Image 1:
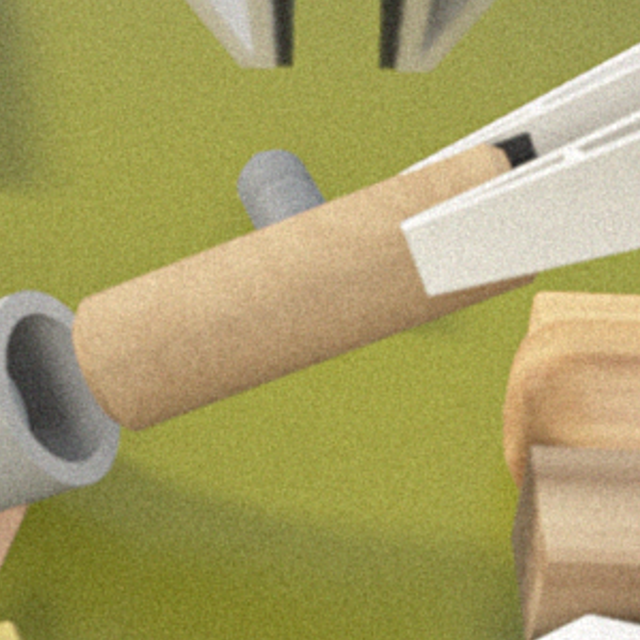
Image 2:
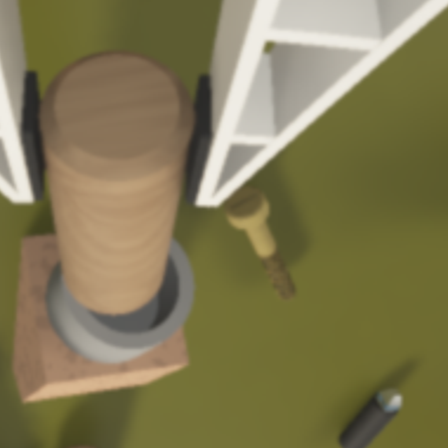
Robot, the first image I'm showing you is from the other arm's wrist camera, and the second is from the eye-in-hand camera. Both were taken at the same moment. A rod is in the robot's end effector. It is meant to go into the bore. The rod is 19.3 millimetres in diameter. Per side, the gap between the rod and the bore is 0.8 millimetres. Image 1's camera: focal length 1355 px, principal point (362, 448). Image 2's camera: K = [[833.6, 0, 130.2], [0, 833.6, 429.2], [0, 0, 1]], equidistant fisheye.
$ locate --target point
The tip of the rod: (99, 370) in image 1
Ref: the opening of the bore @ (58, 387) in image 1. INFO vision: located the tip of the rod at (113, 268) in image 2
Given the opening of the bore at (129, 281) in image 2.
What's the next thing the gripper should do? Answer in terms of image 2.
Tilt the rod's rear end 15° to the right and 4° toward the bottom of the picture, pivoting on its tip. Move the rod 4.4 mm to the right and 1.1 mm toward the bottom of the picture. Then push it straight in.
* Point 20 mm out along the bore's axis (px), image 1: (182, 342)
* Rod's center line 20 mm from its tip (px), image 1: (234, 318)
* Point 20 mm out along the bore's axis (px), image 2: (162, 253)
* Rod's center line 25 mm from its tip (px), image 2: (114, 217)
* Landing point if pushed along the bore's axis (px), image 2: (107, 274)
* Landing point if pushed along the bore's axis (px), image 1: (75, 379)
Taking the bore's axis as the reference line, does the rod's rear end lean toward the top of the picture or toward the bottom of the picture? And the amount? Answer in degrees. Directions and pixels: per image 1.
1° up
